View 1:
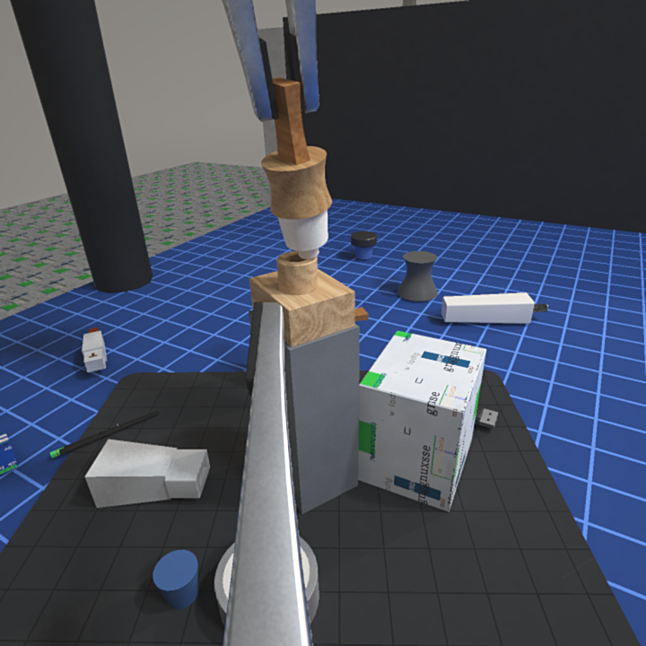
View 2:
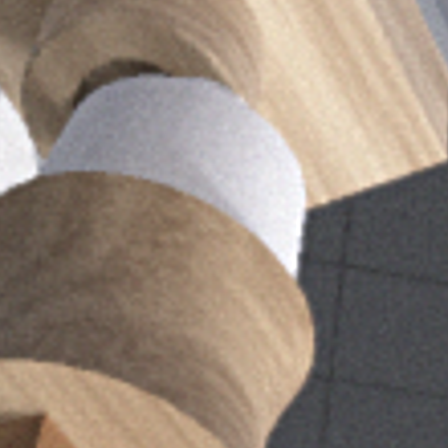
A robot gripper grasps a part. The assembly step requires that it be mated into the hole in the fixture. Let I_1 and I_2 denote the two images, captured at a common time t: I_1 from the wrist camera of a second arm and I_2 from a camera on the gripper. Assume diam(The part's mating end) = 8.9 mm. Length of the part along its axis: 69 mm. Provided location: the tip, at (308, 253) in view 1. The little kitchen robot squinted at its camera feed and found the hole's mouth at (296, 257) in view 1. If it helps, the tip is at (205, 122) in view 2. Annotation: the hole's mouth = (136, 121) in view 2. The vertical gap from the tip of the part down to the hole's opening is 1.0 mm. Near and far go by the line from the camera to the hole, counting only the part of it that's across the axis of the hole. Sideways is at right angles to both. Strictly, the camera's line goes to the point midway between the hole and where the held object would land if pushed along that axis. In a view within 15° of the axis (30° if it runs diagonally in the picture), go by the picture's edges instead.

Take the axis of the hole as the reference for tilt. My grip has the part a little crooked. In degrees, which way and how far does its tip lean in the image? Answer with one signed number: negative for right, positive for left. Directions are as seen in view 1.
-6°
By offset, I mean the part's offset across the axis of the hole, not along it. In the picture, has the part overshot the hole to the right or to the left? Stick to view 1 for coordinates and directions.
It has overshot to the right.
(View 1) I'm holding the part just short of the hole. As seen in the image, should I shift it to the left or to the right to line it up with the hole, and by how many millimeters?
To the left, 5.4 mm
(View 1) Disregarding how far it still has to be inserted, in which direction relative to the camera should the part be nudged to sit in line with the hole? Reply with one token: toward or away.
toward
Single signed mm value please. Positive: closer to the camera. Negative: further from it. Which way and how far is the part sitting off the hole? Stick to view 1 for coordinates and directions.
-1.1
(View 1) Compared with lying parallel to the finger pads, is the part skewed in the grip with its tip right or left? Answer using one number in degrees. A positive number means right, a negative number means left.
0
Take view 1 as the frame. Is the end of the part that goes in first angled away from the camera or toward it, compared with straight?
away
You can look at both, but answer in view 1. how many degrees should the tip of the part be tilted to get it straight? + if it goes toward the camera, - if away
+10°
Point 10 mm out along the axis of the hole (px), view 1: (295, 235)
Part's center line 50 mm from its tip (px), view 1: (290, 137)
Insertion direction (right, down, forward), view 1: [0.03, 0.88, 0.48]
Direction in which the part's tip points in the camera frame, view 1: [0.12, 0.77, 0.63]
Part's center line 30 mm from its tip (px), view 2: (117, 377)
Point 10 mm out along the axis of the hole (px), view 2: (119, 181)
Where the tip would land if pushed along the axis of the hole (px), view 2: (206, 117)
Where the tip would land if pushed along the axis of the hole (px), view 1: (308, 256)
